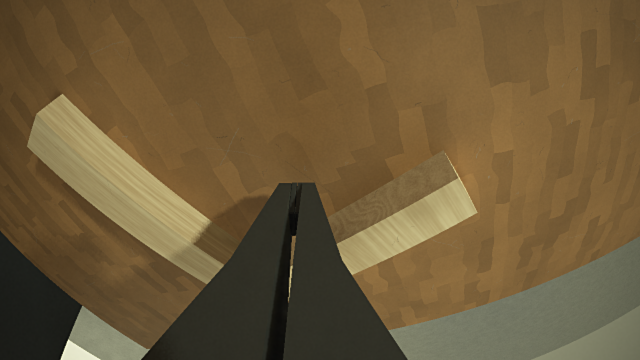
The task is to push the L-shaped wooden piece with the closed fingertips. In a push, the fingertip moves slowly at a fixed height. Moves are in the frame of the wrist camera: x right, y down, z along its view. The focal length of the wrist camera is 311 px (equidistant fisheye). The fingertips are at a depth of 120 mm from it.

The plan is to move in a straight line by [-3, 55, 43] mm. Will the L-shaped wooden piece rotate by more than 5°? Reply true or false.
true

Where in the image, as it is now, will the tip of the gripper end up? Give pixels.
[299, 289]
